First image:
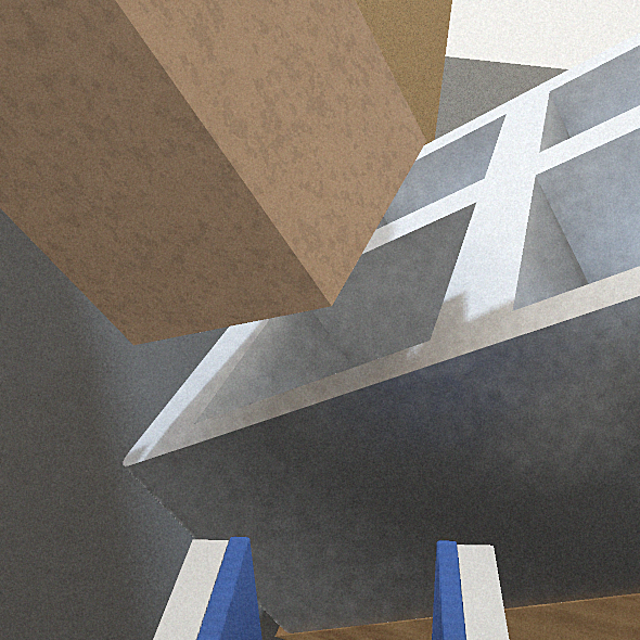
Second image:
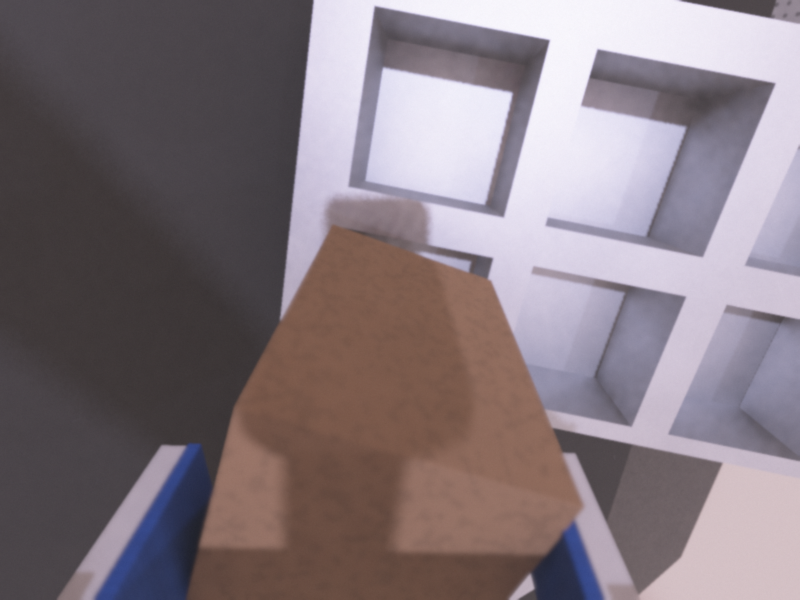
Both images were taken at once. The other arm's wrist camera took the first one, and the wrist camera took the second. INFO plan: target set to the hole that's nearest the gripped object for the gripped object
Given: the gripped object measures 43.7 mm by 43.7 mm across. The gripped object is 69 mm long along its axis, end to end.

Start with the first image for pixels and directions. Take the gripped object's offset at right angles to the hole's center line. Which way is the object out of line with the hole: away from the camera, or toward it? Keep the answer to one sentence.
It is out of line away from the camera.

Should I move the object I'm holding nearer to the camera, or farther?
I should move it nearer.

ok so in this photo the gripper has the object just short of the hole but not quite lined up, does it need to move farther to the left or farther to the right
farther to the right

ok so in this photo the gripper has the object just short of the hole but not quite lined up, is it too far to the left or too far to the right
too far to the left

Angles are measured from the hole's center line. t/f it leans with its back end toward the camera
true

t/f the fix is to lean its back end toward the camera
false

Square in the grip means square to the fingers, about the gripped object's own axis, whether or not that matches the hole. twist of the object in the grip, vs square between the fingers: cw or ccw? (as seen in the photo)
cw

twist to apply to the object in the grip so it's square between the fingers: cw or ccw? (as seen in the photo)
ccw

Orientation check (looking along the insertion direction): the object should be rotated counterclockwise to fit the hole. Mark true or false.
True
